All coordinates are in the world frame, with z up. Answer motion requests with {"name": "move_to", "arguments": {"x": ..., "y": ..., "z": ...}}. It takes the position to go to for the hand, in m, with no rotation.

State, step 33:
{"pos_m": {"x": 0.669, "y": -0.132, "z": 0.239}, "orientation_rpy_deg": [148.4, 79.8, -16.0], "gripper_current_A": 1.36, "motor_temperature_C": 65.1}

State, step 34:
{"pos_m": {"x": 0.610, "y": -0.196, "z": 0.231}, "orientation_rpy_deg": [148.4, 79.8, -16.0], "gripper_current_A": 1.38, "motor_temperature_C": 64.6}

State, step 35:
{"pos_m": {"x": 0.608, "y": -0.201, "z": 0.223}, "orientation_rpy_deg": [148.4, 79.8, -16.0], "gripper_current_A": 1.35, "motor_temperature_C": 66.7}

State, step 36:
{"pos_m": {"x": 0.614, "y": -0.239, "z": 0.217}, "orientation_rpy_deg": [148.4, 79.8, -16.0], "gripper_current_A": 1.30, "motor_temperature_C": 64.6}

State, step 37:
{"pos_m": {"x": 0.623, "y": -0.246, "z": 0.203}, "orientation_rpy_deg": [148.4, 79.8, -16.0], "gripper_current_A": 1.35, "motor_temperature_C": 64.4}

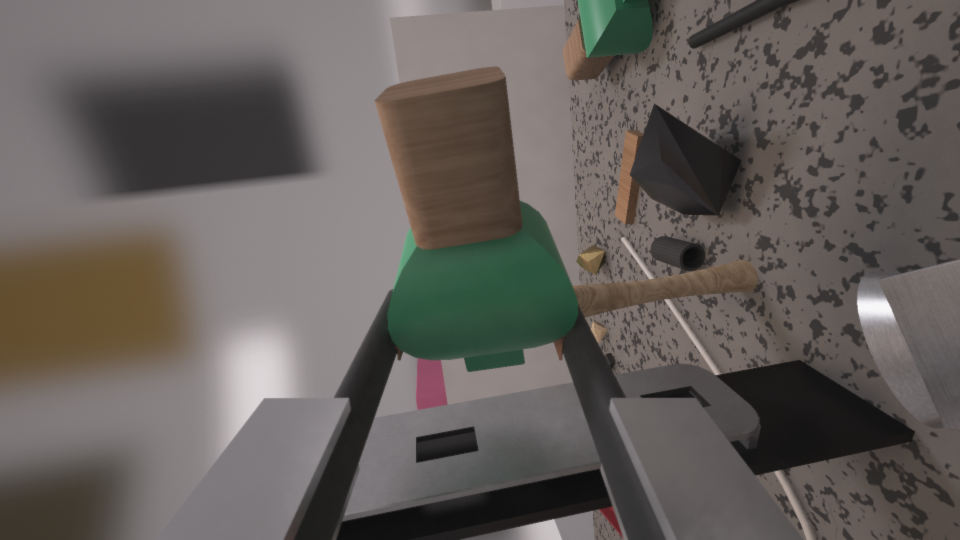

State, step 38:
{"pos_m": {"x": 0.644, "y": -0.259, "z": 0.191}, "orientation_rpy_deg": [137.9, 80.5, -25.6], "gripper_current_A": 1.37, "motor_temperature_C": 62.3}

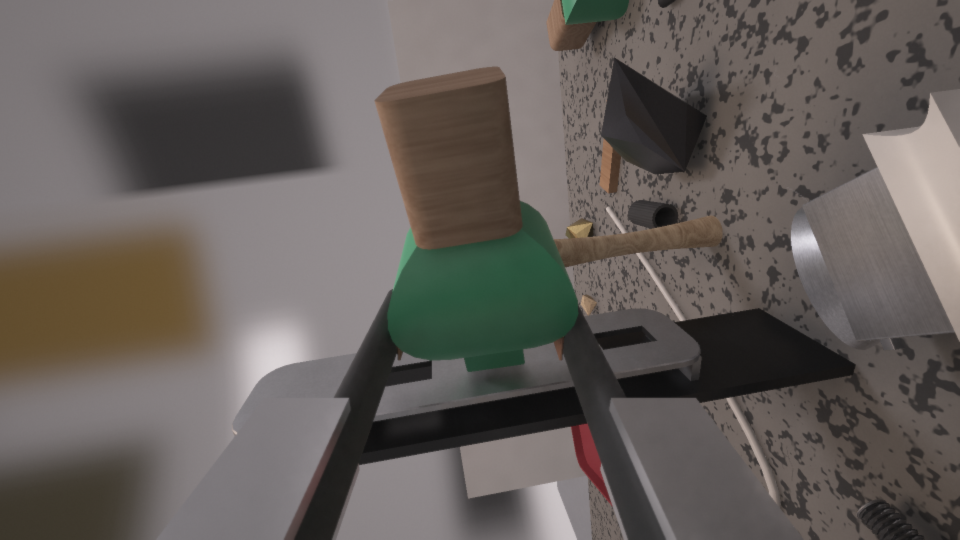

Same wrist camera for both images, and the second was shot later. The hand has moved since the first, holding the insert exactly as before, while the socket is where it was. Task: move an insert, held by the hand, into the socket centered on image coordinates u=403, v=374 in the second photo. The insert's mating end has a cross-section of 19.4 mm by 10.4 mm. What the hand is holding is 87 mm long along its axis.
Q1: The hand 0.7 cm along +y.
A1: {"name": "move_to", "arguments": {"x": 0.644, "y": -0.252, "z": 0.191}}
